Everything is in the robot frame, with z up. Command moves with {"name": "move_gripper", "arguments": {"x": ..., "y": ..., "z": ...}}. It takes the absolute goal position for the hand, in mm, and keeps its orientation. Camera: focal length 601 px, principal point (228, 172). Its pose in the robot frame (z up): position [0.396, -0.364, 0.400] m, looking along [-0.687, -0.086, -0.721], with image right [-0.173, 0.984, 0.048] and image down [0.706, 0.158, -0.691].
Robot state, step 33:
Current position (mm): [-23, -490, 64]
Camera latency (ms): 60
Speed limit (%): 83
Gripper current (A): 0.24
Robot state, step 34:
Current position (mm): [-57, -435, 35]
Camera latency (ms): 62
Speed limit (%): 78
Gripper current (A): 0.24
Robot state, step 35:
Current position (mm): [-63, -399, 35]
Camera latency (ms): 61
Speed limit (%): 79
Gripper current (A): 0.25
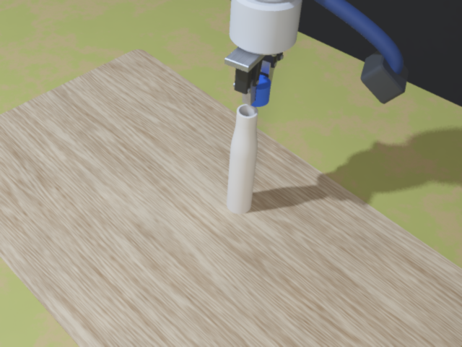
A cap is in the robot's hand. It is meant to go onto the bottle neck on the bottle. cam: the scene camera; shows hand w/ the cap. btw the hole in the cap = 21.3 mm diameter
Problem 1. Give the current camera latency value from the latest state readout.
61 ms
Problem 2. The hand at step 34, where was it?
[-57, -435, 35]
